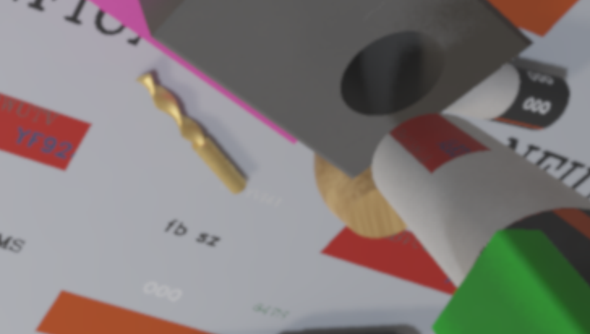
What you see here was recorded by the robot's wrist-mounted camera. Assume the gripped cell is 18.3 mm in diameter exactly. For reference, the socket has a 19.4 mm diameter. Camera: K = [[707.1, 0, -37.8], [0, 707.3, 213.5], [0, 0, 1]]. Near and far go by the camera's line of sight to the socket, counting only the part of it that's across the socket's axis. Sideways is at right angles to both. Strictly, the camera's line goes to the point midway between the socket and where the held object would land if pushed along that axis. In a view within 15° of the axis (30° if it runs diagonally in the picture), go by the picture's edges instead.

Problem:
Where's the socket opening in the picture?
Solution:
(391, 75)
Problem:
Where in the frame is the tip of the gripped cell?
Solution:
(428, 162)
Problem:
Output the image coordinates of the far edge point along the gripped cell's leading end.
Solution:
(459, 198)
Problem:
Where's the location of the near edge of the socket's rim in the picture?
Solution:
(367, 45)
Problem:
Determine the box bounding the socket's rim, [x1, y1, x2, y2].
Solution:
[340, 31, 444, 116]
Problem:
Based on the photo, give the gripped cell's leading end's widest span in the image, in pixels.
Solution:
118 px
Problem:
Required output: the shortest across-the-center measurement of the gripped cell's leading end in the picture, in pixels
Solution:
93 px
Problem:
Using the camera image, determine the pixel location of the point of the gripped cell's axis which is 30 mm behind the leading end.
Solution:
(498, 225)
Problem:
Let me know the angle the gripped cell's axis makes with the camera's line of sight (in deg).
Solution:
25°
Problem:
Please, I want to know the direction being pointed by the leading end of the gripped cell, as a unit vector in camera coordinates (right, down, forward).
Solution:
[0.25, -0.37, 0.89]
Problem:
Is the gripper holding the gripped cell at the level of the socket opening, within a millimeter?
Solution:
No
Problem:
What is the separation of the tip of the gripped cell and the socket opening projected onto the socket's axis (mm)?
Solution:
24 mm
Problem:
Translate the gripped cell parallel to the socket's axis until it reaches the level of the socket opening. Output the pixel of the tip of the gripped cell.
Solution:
(376, 94)
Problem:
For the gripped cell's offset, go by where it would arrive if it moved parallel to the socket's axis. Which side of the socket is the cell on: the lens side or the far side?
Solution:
the far side
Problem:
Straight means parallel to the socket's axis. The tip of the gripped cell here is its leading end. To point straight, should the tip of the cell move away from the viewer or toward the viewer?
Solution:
toward
